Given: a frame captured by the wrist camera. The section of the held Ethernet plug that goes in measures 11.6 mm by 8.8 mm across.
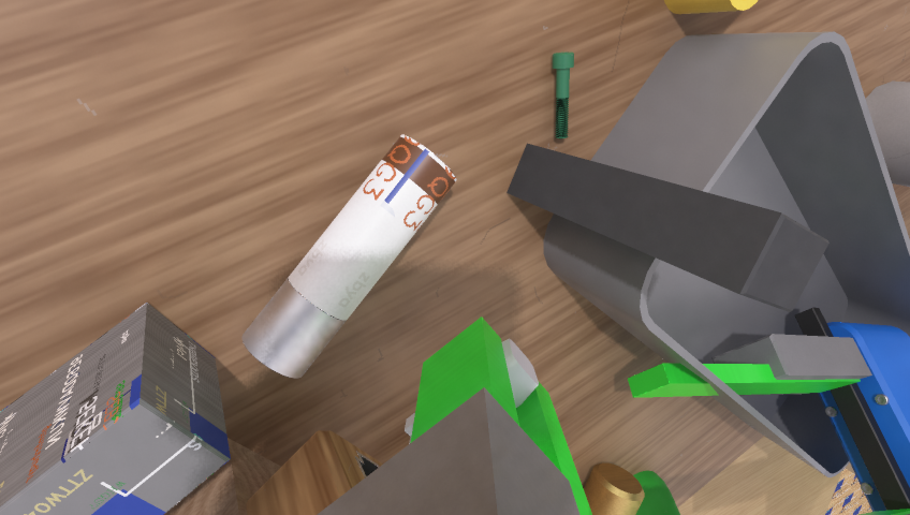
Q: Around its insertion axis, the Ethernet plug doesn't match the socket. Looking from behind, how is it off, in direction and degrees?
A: Clockwise by 25°
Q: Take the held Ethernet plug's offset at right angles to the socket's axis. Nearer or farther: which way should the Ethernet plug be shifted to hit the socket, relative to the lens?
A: Farther
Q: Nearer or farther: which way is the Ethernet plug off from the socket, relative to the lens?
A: Nearer
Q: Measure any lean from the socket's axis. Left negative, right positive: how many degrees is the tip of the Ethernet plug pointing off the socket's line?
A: -8°
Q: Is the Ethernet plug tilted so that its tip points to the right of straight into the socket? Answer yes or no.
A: no
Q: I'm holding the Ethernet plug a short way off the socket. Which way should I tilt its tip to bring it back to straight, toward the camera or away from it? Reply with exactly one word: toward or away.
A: toward
